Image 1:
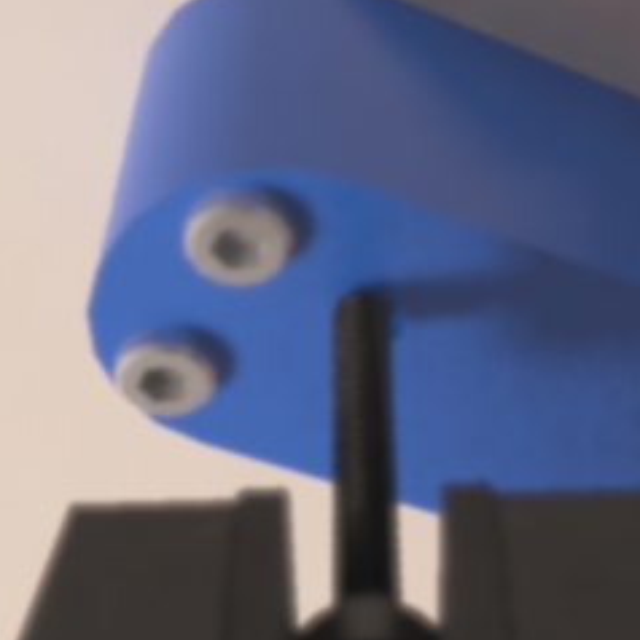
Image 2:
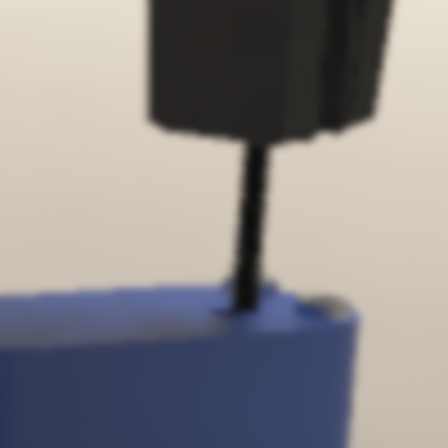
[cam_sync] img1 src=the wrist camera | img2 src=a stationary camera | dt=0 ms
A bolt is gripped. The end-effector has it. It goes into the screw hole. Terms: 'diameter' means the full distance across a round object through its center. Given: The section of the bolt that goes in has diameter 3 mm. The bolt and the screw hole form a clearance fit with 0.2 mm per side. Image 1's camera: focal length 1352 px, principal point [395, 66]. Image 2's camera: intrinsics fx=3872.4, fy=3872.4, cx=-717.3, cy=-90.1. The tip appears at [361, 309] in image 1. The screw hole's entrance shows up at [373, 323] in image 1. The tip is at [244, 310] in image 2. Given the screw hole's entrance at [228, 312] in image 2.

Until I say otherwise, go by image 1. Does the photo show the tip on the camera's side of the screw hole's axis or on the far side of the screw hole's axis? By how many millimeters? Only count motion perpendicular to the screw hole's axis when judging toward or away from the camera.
1.3 mm to the camera's side

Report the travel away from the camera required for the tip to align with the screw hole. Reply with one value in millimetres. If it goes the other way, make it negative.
1.3

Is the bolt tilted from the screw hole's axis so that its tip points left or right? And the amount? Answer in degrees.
0°

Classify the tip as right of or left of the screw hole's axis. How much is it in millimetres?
0.6 mm left
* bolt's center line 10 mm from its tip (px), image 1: [364, 462]
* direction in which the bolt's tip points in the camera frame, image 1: [-0.04, -0.53, 0.85]
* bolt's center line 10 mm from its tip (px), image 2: [252, 202]
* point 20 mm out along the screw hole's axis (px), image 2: [245, 95]
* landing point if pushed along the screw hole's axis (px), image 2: [243, 313]
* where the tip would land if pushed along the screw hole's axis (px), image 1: [361, 305]

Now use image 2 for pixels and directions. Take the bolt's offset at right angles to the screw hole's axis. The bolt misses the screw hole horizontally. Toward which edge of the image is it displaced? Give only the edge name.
right

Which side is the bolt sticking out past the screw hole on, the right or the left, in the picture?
right
